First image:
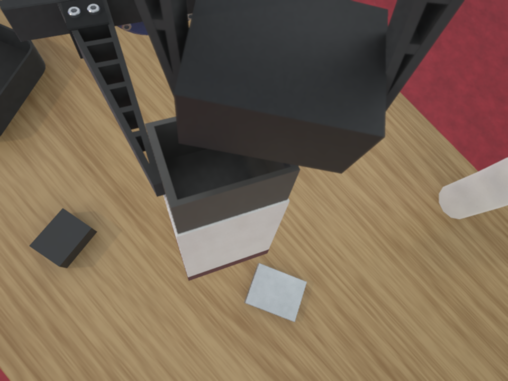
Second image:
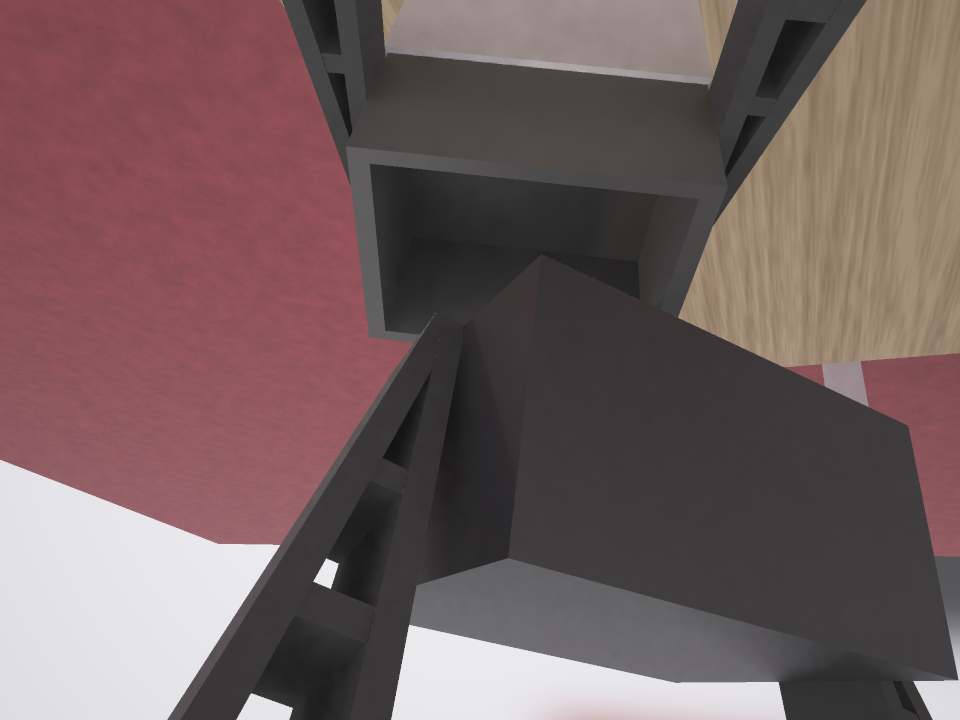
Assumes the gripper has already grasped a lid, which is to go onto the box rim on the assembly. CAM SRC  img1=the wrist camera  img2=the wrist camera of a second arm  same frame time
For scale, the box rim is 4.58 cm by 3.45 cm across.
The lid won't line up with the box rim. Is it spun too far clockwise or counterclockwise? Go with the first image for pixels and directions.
It's spun 27° too far clockwise.
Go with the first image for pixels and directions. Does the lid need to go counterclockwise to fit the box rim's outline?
Yes
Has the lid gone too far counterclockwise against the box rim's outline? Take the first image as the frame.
No
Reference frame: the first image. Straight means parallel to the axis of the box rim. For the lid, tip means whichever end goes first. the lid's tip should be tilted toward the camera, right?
yes
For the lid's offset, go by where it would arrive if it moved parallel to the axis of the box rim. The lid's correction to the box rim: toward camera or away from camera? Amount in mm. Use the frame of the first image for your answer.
Toward camera, 4.6 mm.
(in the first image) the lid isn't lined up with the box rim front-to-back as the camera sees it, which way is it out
back, away from the camera
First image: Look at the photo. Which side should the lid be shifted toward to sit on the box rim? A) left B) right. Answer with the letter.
A
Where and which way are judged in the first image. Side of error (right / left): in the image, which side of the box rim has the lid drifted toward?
Right
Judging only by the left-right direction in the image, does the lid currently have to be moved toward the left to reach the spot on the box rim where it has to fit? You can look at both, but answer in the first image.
Yes
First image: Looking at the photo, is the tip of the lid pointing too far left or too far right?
It's pointing too far left.
